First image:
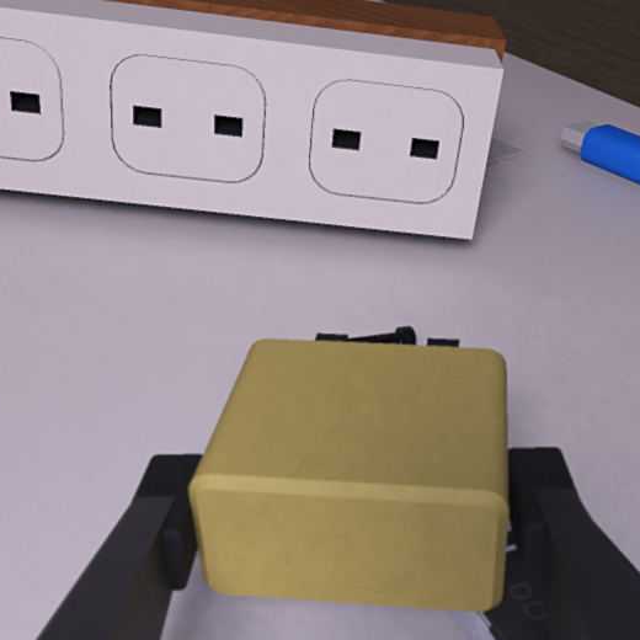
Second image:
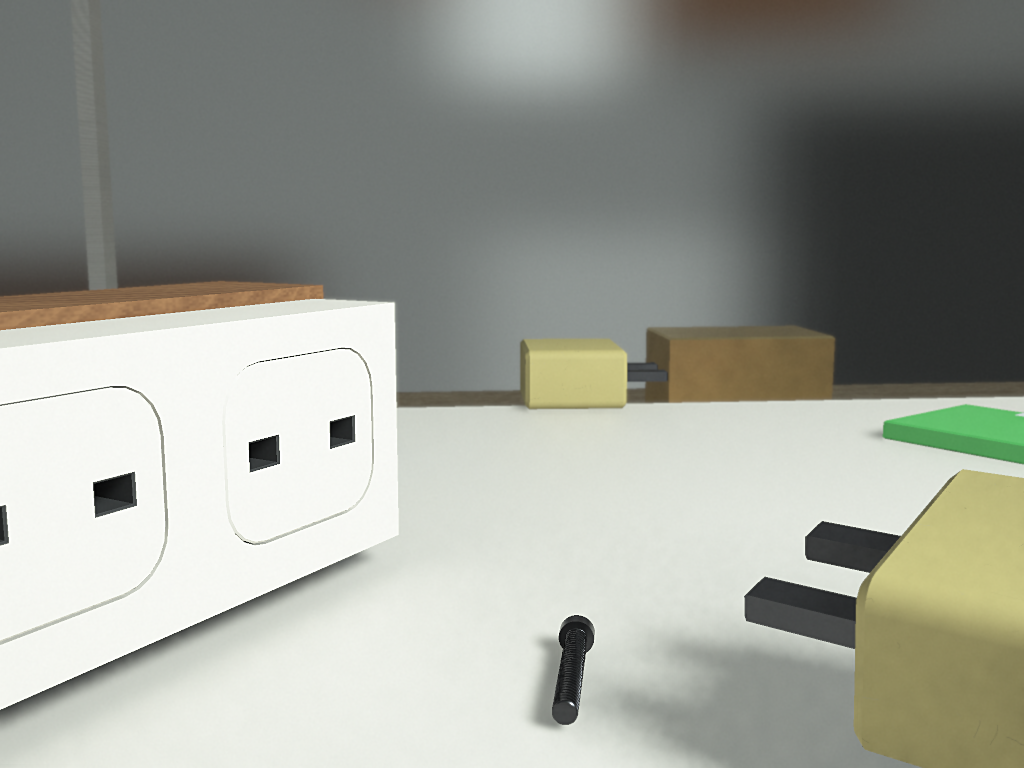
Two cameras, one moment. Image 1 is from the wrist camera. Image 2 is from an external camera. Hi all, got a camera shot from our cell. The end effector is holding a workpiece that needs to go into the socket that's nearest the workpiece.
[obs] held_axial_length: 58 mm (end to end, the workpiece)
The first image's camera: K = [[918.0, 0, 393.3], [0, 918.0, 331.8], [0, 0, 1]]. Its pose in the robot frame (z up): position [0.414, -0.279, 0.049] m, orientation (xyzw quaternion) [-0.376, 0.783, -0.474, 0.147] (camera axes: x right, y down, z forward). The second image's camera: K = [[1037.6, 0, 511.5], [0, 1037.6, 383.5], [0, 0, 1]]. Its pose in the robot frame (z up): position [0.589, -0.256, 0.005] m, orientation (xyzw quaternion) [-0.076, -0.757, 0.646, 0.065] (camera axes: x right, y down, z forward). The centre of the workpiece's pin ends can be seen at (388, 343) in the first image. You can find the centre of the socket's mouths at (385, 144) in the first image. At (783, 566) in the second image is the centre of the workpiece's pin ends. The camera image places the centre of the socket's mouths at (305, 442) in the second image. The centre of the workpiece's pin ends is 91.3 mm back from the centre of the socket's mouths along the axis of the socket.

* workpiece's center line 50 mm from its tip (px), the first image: (354, 514)
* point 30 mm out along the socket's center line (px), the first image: (387, 184)
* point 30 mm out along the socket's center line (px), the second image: (436, 460)
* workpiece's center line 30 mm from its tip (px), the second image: (1002, 615)
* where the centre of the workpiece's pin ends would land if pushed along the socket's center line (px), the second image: (308, 488)
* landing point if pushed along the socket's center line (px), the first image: (382, 174)

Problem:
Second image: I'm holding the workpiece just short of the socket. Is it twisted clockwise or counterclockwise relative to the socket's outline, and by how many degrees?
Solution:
Counterclockwise, 8 degrees.

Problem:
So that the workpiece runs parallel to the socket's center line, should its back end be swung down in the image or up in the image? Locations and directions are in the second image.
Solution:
up

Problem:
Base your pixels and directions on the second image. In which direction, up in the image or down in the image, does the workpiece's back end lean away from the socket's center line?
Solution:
down

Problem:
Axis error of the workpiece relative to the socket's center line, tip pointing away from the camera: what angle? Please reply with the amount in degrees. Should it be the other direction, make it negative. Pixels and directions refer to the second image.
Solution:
6

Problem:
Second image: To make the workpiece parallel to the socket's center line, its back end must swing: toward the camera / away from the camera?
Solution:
away

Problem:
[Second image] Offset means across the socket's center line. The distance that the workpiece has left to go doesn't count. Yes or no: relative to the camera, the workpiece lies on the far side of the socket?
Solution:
Yes

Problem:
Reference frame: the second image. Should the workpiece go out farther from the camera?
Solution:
No

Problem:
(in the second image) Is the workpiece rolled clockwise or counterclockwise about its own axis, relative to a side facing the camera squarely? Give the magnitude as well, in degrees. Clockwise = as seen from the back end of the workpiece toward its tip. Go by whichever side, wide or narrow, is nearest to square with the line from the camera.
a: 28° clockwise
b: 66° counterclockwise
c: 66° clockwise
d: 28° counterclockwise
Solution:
d

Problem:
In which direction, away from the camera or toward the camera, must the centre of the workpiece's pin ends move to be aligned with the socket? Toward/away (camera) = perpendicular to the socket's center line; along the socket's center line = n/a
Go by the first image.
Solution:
toward
